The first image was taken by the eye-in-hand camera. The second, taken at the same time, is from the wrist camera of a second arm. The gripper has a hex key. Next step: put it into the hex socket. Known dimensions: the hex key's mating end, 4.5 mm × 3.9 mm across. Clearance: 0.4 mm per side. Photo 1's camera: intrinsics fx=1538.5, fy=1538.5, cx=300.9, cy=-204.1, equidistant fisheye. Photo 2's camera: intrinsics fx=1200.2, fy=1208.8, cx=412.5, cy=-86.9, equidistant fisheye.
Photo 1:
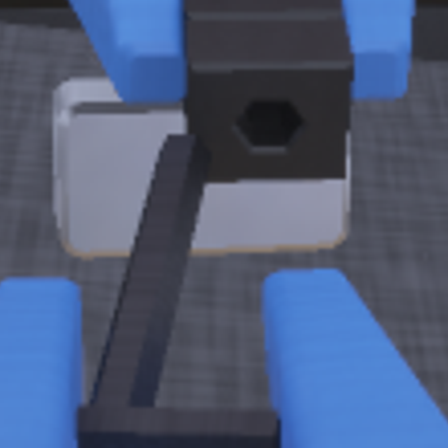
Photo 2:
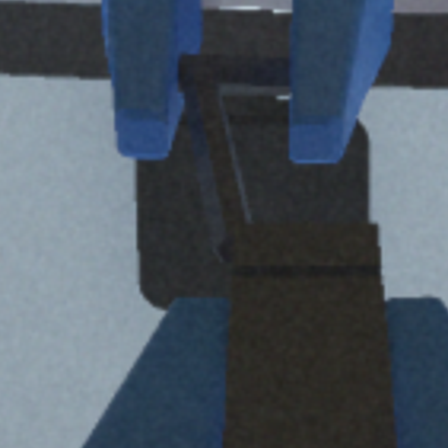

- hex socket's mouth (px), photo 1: (269, 126)
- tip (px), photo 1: (186, 151)
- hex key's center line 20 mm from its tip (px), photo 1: (143, 319)
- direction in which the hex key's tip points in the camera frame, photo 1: [0.09, -0.41, 0.91]
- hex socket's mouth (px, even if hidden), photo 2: (307, 268)
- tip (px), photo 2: (235, 249)
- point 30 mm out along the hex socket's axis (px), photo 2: (306, 92)
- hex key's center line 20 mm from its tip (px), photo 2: (209, 130)
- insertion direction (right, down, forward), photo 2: [0.08, 0.44, -0.90]
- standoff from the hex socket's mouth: 1 mm
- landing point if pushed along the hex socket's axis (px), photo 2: (235, 252)
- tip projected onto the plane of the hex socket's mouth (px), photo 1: (185, 147)
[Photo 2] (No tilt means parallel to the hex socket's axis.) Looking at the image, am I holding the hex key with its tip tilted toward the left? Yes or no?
No
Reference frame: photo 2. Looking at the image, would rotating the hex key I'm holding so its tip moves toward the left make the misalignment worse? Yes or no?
No
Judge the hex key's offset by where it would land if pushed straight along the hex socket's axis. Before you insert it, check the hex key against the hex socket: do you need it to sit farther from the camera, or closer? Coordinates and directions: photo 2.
Farther
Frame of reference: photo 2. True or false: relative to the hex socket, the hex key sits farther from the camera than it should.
False
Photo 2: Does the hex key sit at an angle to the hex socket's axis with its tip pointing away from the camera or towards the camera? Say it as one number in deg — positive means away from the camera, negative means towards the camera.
-1
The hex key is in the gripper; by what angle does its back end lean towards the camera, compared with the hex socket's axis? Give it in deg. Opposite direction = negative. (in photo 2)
-1
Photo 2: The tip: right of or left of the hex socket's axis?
left
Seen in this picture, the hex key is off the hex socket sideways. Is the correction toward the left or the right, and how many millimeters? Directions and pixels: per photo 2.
Toward the right, 7 mm
